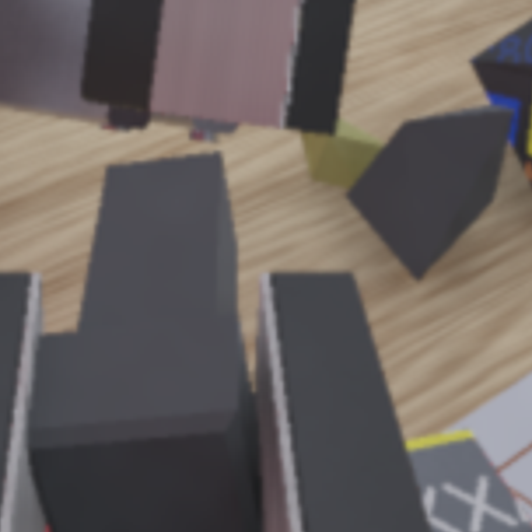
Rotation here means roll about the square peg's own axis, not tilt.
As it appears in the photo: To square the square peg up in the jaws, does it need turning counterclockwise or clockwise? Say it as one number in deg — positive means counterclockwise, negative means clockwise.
-10.3
